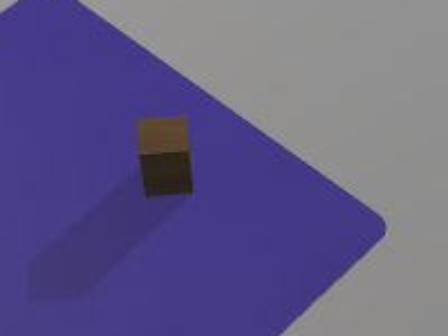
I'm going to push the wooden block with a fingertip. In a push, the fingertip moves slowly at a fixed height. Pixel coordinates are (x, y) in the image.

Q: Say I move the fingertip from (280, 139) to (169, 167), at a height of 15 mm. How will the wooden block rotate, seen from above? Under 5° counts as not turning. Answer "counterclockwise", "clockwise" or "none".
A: clockwise
